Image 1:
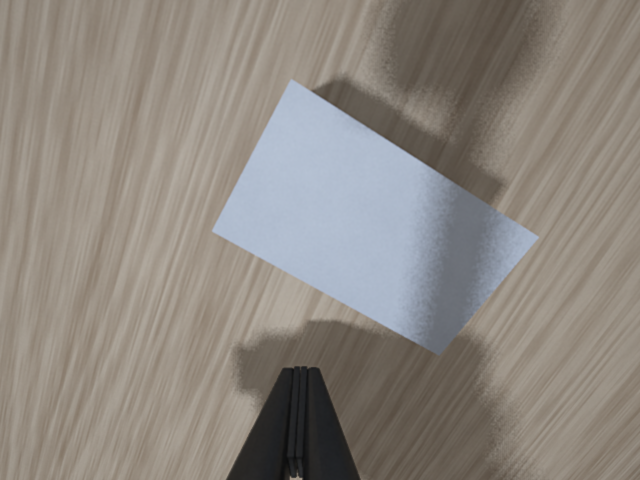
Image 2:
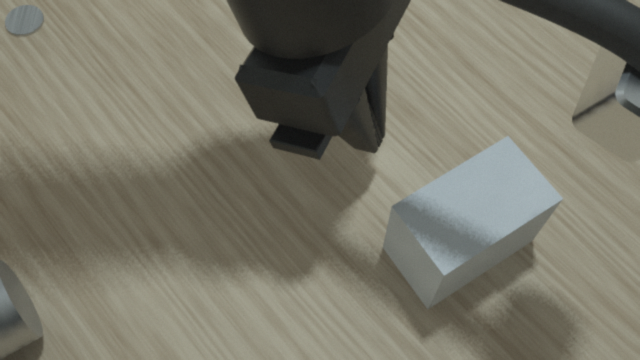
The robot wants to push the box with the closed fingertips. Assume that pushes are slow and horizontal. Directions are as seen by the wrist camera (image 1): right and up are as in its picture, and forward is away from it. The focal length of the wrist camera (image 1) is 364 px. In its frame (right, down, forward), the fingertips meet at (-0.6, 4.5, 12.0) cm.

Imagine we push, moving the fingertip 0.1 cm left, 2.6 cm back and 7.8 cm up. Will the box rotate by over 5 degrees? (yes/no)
yes

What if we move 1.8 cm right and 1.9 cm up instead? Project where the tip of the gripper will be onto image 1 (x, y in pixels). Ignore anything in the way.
(356, 318)

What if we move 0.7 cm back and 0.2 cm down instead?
(300, 389)

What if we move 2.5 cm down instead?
(301, 452)

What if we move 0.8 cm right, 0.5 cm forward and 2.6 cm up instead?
(327, 294)
